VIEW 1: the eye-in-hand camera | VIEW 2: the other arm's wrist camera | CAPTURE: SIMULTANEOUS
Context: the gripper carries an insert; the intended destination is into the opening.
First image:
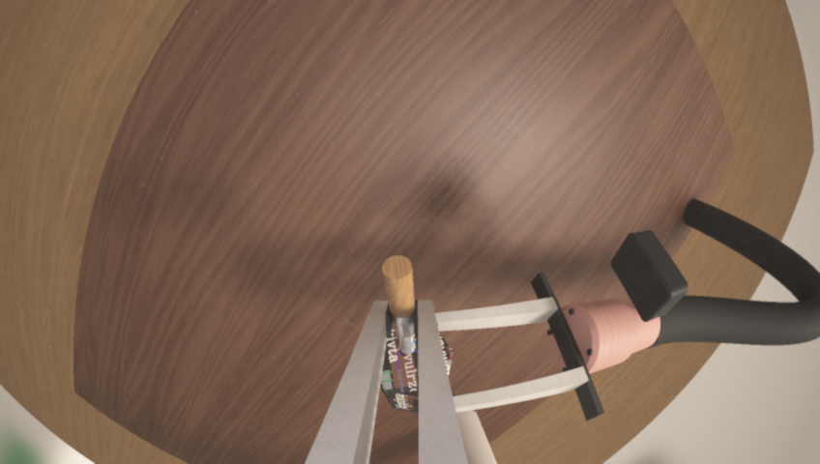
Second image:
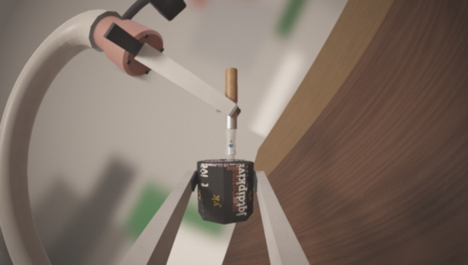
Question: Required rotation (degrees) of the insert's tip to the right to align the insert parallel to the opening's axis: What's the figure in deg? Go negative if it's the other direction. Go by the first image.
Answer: -1
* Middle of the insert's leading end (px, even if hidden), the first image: (407, 350)
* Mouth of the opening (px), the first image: (405, 349)
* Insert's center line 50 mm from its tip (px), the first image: (402, 306)
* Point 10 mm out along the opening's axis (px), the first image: (404, 342)
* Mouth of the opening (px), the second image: (231, 161)
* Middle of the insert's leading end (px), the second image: (231, 161)
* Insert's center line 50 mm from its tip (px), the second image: (231, 101)
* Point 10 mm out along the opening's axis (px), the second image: (231, 149)
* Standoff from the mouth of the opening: 0.2 mm
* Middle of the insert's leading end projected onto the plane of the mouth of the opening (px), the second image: (231, 161)
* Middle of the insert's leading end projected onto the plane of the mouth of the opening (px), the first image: (407, 350)
